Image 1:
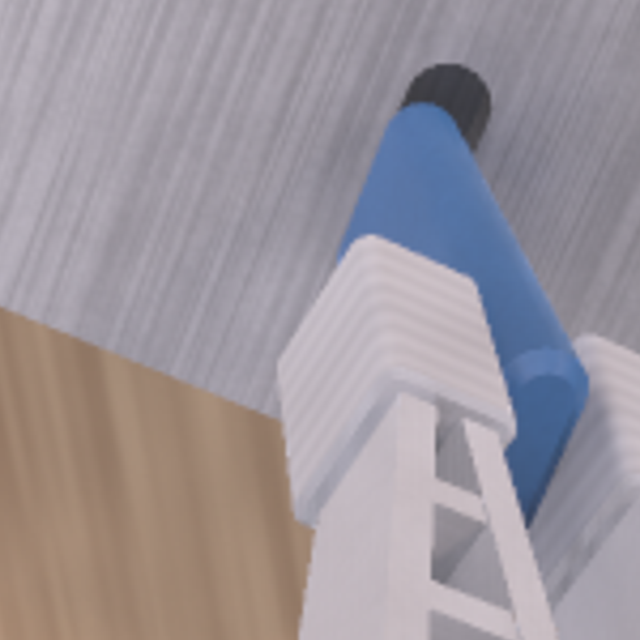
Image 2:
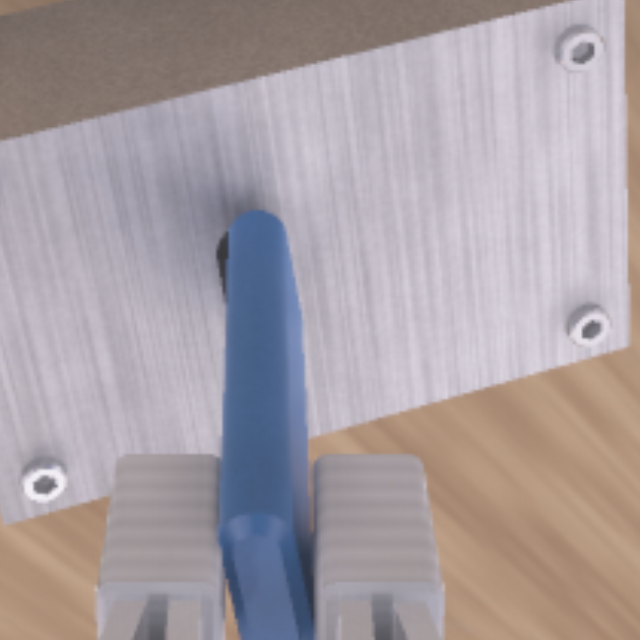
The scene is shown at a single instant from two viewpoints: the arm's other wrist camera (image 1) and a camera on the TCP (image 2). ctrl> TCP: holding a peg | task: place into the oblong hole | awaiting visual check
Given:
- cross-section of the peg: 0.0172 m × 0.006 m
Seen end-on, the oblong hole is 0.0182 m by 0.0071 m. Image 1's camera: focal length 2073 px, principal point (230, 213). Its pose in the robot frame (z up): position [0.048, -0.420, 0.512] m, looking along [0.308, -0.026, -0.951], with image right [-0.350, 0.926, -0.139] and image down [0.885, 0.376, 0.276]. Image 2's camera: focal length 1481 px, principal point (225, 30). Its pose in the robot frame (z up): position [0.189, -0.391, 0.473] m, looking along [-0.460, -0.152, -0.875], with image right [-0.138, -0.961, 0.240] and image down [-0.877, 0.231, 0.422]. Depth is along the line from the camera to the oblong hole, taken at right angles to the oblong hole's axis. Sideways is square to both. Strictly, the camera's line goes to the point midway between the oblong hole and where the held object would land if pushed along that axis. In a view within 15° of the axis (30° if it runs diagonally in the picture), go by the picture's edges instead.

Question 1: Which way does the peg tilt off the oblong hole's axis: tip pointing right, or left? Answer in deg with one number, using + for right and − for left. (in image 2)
14

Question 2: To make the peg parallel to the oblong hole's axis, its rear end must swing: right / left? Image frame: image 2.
Right

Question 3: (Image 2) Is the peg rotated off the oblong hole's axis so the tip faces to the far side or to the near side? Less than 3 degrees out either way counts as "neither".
Far side

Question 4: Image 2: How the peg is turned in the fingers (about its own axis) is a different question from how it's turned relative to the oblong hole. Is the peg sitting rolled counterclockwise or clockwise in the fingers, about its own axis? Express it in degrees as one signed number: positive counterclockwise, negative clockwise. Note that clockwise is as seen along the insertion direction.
9

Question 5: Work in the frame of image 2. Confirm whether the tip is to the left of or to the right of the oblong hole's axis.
Right

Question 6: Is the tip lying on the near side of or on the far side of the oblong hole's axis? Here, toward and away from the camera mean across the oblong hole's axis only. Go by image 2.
Near side

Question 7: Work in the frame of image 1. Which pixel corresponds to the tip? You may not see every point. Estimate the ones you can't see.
(394, 193)

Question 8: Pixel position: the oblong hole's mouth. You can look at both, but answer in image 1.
(421, 167)

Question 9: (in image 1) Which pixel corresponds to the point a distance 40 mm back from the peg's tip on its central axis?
(495, 435)

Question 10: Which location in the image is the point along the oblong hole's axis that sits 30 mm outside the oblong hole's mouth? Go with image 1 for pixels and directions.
(399, 278)

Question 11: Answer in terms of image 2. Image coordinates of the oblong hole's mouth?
(255, 291)

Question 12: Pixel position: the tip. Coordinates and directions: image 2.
(266, 272)

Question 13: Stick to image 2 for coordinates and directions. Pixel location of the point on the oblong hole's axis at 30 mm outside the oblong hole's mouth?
(342, 484)

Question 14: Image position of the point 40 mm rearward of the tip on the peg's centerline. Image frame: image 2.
(267, 556)

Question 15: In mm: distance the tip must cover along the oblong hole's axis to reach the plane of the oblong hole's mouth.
0.9 mm

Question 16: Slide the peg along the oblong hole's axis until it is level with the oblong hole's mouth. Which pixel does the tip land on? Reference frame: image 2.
(263, 267)

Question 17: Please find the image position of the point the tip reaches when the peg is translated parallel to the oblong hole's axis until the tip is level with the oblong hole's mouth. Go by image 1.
(394, 190)
